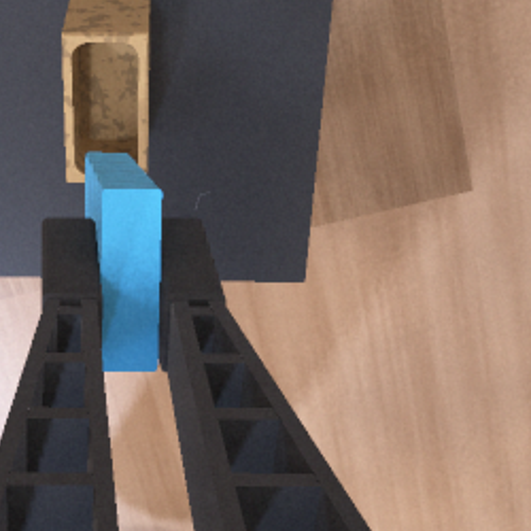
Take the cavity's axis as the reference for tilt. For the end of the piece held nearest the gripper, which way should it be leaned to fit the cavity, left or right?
left
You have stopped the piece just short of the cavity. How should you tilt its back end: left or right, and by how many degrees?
Left, 4°
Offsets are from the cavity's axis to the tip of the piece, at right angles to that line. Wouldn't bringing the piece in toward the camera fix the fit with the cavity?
Yes
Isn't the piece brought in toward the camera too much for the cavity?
No
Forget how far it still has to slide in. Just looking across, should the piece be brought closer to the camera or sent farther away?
closer
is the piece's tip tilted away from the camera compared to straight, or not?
yes
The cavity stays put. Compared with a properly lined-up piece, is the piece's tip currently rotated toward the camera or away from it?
The tip is rotated 22° away from the camera.
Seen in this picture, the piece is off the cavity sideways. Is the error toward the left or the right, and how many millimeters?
Toward the right, 2.5 mm
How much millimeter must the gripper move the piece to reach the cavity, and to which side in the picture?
2.5 mm to the left
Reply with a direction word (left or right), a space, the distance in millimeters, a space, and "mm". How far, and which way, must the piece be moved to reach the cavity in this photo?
left 2.5 mm
